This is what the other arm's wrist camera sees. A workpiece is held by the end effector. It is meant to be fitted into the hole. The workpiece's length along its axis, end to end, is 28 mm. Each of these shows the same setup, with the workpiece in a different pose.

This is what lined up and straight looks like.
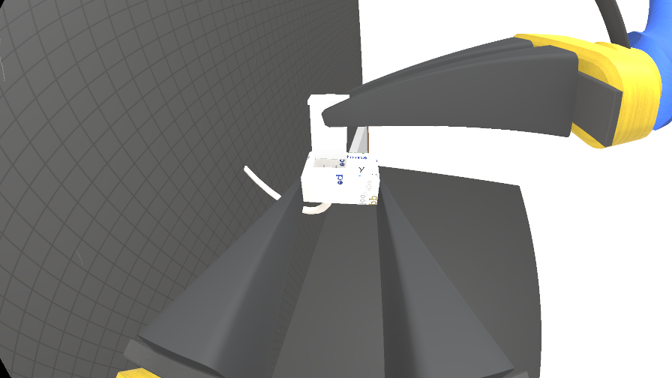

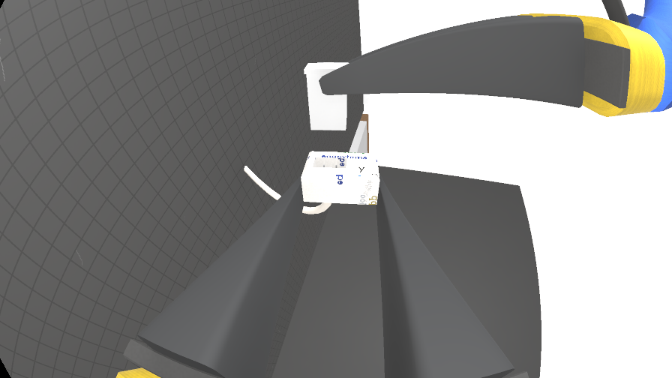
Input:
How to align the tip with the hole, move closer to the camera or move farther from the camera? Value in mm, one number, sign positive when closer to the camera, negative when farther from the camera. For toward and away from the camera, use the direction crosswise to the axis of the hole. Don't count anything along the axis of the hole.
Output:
1.6
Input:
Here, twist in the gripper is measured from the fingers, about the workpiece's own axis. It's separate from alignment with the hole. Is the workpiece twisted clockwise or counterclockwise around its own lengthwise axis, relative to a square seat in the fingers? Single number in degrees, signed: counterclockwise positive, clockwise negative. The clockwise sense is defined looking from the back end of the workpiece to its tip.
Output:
-0.1
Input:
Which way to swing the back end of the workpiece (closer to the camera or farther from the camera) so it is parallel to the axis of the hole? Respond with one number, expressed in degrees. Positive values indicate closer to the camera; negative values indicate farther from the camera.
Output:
-7.6
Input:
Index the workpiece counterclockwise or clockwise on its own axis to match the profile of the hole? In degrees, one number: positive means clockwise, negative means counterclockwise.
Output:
0.0
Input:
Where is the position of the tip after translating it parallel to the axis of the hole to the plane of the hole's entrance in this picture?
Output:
(329, 160)
